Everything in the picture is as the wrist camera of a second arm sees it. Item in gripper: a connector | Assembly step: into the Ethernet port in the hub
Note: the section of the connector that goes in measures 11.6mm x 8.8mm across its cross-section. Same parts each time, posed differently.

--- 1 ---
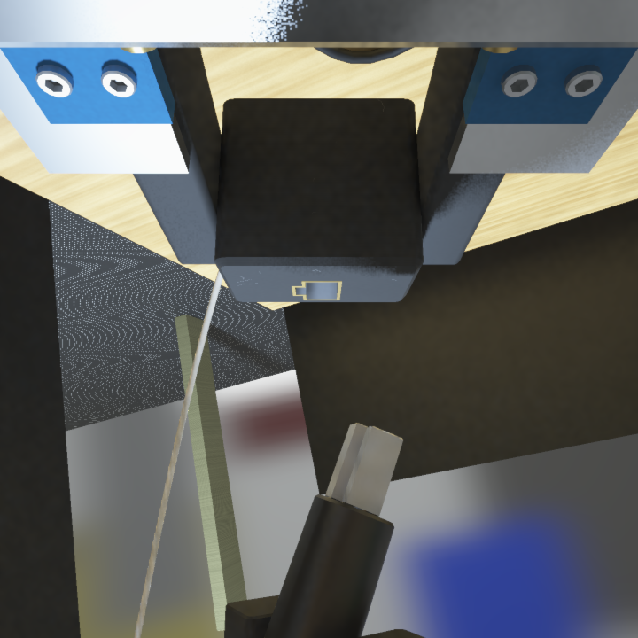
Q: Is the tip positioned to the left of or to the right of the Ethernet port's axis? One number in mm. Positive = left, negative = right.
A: -11.3
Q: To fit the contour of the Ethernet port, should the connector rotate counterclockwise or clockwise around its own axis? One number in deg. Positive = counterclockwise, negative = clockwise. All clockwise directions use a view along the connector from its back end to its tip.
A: 12
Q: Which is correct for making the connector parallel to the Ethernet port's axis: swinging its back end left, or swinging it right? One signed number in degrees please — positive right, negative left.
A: 20
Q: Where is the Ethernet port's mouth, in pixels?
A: (321, 291)
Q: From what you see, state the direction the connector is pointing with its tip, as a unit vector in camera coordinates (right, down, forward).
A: [0.35, -0.88, 0.31]
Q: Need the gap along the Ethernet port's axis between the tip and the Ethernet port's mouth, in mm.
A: 30.0 mm

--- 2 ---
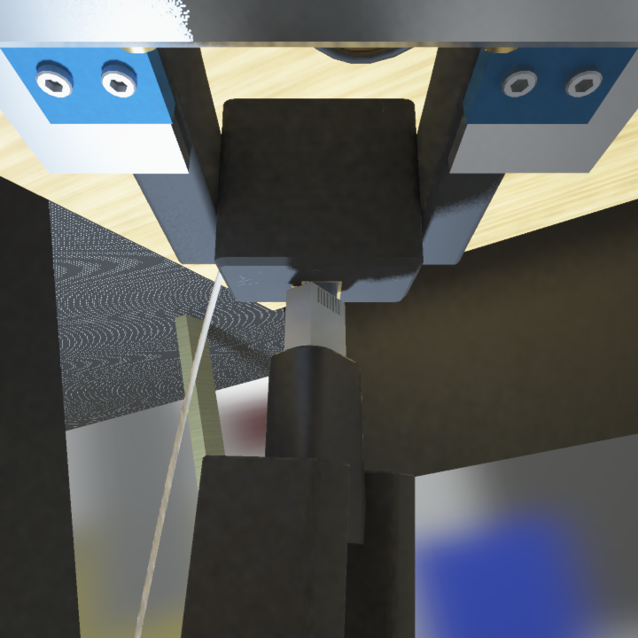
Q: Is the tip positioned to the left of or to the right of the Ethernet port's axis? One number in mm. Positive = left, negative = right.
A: 1.2
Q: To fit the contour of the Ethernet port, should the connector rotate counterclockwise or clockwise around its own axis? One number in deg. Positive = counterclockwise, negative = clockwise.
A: -38
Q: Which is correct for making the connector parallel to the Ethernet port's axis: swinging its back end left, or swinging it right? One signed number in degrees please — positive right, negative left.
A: 0
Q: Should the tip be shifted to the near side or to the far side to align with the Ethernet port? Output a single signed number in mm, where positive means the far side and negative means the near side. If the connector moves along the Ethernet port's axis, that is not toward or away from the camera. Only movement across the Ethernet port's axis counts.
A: 1.9
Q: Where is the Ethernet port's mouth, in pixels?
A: (321, 291)
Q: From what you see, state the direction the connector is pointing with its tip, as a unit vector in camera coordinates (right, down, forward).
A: [0.00, -0.90, 0.44]
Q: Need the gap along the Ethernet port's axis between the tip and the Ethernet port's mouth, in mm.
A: 1.8 mm

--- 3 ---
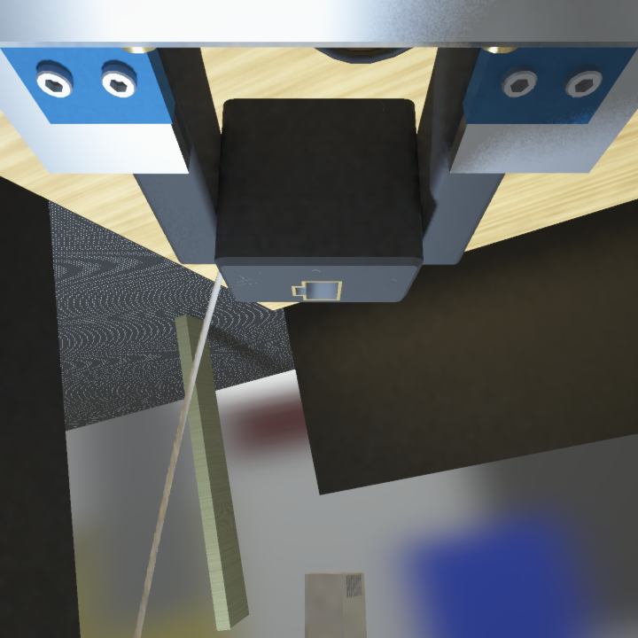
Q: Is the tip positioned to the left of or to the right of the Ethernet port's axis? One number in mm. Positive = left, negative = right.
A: -2.8
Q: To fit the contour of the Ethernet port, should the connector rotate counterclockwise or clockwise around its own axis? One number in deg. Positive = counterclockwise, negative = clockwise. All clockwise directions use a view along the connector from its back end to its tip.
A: -24
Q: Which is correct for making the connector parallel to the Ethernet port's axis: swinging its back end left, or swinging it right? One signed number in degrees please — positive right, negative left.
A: -1
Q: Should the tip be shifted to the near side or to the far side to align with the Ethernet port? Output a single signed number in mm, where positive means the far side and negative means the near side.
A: 0.0
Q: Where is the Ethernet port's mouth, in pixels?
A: (321, 291)
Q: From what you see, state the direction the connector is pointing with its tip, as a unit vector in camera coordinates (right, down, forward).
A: [-0.01, -0.90, 0.43]
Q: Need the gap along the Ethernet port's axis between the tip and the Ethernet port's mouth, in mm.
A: 55.5 mm

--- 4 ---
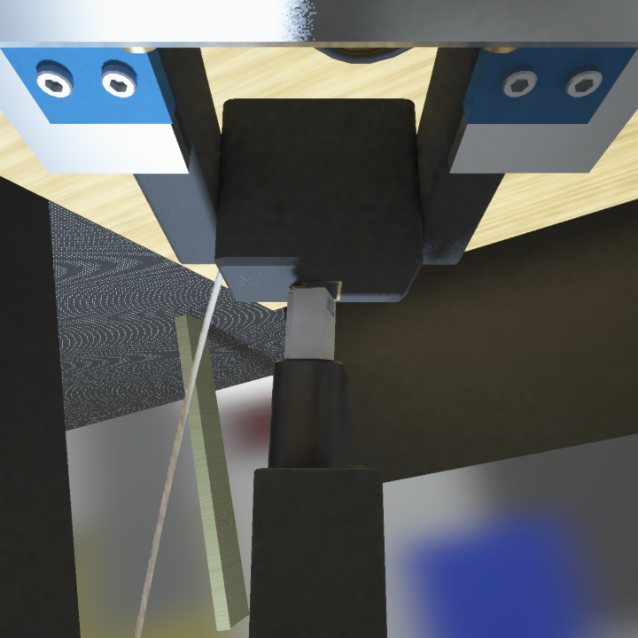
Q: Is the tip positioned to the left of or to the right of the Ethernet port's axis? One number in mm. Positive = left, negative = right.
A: 1.2
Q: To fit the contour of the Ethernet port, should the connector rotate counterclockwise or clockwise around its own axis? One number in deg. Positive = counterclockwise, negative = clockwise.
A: -12
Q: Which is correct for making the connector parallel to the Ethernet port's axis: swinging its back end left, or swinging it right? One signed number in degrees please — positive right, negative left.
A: 2
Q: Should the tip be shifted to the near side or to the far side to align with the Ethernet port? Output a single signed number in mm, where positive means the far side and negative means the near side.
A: 0.9
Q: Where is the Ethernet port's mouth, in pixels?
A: (321, 291)
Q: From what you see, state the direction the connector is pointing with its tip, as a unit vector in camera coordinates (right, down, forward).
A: [0.04, -0.97, 0.22]
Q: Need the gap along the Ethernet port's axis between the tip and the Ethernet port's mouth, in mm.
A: 1.1 mm

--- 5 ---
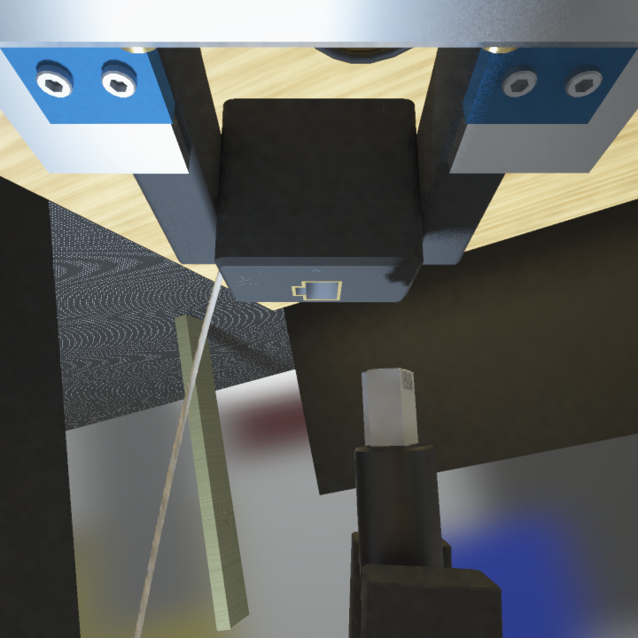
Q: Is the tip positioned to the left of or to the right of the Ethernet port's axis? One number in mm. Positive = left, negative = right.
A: -14.2
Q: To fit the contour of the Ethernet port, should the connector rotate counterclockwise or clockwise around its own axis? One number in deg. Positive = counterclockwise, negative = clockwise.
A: -23
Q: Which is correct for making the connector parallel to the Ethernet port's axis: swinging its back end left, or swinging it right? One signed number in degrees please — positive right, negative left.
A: -2
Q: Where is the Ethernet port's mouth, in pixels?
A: (321, 291)
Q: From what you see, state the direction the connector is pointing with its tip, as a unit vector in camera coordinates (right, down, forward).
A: [-0.03, -0.98, 0.20]
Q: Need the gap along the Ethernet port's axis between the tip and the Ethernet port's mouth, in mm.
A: 17.4 mm

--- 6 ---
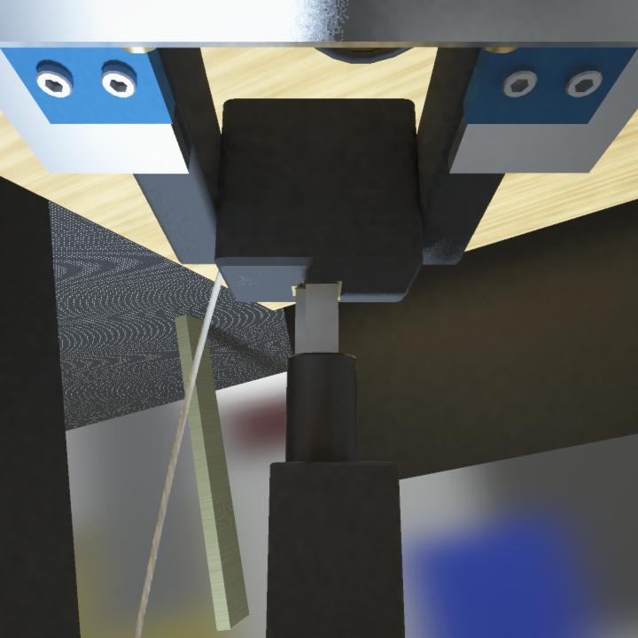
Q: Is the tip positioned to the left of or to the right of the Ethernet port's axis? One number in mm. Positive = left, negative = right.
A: 0.0
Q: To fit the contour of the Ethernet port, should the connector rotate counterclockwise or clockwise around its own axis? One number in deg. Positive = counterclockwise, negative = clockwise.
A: 0
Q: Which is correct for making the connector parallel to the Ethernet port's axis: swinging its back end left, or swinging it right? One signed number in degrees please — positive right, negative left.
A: 0
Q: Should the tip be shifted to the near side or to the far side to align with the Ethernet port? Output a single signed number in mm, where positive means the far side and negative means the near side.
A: 0.0
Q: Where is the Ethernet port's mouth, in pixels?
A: (321, 291)
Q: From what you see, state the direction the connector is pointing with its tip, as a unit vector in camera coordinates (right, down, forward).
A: [0.00, -0.97, 0.26]
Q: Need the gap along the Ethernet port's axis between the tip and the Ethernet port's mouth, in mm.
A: 0.2 mm

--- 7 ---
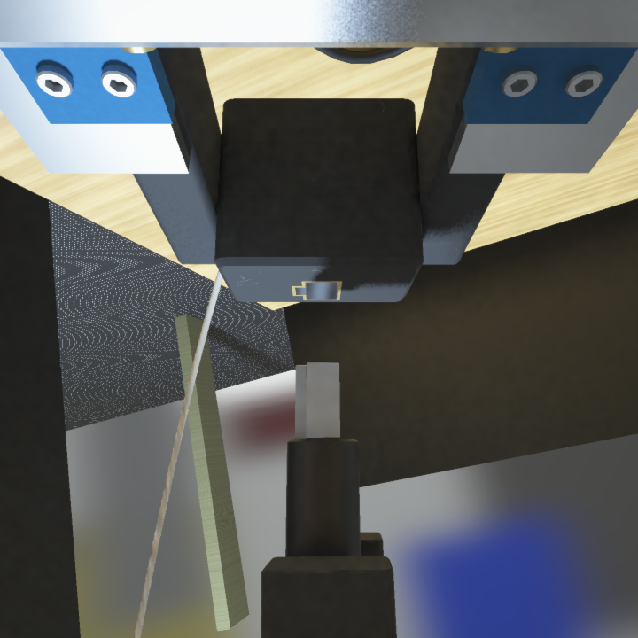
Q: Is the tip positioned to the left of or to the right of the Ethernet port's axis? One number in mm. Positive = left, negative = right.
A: 0.0
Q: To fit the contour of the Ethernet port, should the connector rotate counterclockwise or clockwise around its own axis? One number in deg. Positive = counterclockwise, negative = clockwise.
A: 2
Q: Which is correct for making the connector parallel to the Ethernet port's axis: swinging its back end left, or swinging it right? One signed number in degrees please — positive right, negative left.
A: 0
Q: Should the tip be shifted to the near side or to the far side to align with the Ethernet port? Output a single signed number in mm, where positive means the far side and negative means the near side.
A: -2.1
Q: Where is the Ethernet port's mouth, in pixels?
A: (321, 291)
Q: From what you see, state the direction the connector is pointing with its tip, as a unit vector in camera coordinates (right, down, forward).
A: [0.00, -0.97, 0.26]
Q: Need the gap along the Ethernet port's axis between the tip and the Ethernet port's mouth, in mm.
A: 16.1 mm

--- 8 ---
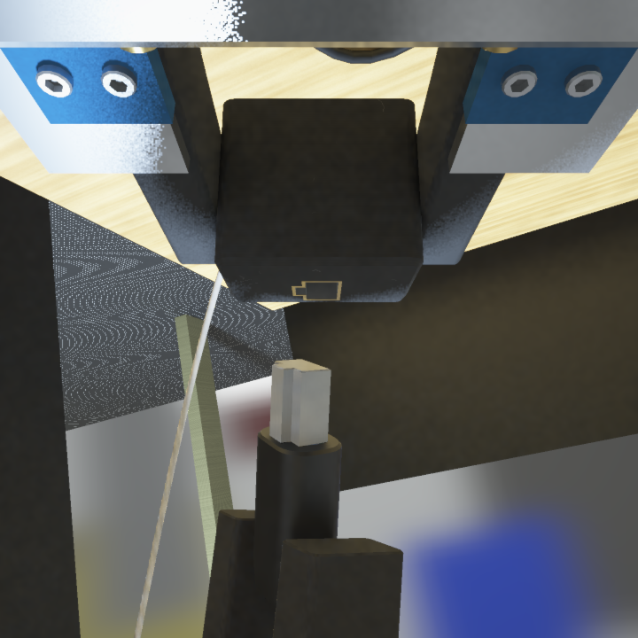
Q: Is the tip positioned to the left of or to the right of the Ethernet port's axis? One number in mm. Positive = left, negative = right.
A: 4.1
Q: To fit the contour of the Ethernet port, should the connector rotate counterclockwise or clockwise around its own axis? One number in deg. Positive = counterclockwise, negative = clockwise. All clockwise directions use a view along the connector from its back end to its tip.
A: 32
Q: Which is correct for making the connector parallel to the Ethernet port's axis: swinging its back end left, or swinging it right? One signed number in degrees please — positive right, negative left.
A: 2
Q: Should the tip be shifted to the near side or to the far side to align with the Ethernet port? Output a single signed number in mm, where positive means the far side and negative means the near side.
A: 2.1
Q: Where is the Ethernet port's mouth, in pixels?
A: (321, 291)
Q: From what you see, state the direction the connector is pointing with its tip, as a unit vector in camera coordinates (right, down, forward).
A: [0.05, -0.99, -0.10]
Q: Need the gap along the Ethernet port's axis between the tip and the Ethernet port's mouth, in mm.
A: 16.4 mm
